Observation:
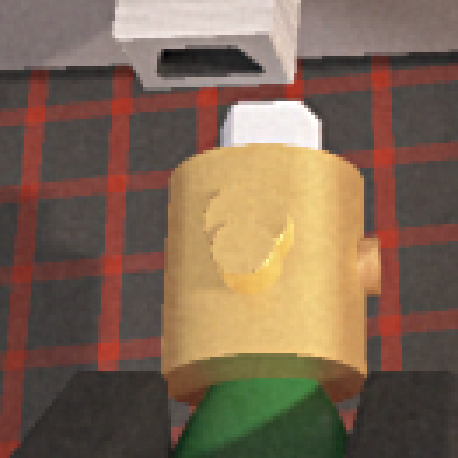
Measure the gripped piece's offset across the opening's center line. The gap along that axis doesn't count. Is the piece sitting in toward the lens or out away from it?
out
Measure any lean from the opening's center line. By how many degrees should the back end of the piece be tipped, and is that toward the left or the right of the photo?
3°, toward the left.
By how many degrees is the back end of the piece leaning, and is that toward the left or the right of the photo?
3°, toward the right.
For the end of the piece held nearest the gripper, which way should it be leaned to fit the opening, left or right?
left
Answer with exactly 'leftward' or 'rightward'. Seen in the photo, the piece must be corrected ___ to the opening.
leftward
